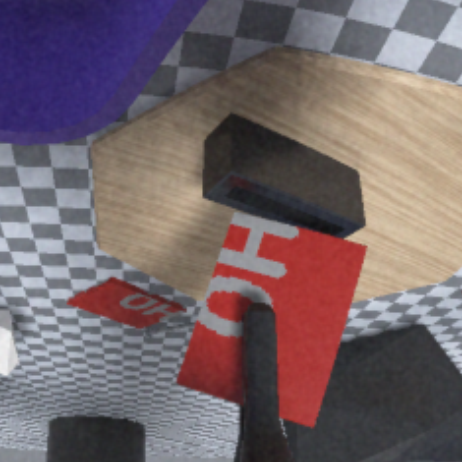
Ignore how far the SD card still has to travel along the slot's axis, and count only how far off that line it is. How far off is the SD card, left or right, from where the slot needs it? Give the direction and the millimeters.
2.0 mm right

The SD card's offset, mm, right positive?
2.0 mm

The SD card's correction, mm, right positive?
-2.0 mm

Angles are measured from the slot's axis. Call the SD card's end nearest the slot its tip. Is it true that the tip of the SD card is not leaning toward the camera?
No

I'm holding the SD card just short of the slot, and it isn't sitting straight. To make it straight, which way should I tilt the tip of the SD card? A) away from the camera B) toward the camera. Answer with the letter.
A

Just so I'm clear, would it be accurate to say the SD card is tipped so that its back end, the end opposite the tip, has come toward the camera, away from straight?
No

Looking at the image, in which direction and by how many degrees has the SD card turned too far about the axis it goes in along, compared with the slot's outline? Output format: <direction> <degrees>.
counterclockwise 41

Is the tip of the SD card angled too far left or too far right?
Too far right

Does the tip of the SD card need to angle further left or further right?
Further left

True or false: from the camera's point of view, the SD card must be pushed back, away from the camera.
True

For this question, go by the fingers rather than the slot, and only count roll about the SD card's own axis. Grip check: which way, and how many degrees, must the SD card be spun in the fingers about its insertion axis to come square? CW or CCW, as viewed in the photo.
CW 10°

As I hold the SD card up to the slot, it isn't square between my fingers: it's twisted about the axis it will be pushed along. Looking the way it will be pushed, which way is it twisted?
Counterclockwise
